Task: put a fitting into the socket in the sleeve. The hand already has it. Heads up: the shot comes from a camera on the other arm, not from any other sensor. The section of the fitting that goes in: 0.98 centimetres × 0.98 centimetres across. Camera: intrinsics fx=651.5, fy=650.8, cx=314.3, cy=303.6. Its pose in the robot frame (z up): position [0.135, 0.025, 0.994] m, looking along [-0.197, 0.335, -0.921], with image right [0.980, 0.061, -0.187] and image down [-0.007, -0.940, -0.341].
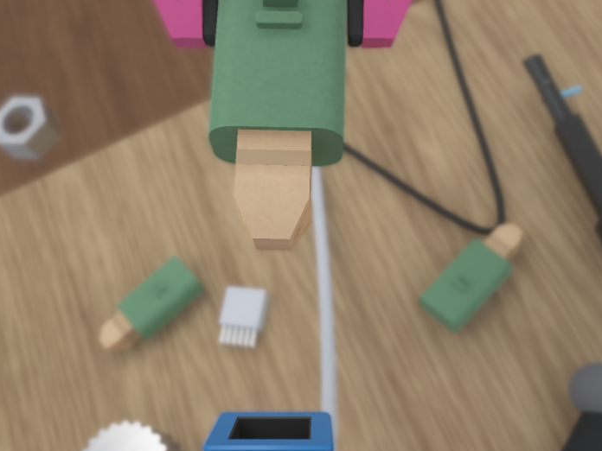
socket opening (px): (272, 427)
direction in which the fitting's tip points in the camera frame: [-0.03, 0.97, -0.24]
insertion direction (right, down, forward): [0.00, 0.99, 0.10]
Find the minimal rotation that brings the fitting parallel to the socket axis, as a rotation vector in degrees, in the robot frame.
[20, 0, -2]
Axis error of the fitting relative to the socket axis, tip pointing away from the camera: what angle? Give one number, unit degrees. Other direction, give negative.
-20
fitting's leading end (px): (272, 244)
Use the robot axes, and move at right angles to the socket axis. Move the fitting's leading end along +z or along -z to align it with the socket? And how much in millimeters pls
+z, 1.4 mm
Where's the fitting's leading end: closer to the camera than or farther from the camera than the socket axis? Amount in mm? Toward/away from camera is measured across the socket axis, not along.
farther, 1.6 mm
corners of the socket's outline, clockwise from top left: (239, 416), (309, 416), (308, 438), (230, 438)
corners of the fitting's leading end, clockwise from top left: (252, 238), (289, 239), (291, 251), (256, 250)
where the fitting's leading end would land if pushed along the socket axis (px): (273, 423)
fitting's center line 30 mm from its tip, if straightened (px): (270, 13)
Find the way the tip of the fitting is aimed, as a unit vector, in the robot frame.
[0.01, -0.99, -0.11]
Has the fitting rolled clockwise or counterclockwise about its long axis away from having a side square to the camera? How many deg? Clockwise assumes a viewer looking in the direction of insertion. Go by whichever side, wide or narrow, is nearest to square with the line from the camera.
clockwise, 5 degrees
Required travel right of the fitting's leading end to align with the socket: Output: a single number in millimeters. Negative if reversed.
-0.2
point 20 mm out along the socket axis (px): (271, 280)
